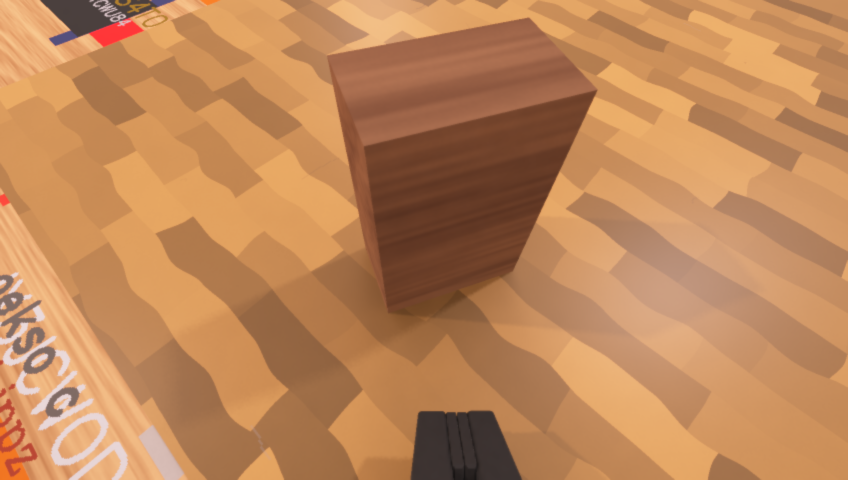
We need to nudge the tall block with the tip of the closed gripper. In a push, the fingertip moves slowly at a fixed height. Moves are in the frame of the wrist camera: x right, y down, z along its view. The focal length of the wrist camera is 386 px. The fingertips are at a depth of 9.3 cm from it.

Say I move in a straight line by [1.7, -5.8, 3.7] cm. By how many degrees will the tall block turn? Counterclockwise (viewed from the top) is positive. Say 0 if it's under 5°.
41
